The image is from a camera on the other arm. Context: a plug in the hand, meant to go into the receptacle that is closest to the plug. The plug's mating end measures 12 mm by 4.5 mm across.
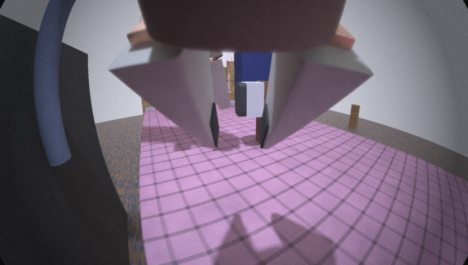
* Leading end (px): [234, 104]
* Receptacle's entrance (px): [237, 104]
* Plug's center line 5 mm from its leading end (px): [231, 104]
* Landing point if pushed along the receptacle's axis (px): [237, 103]
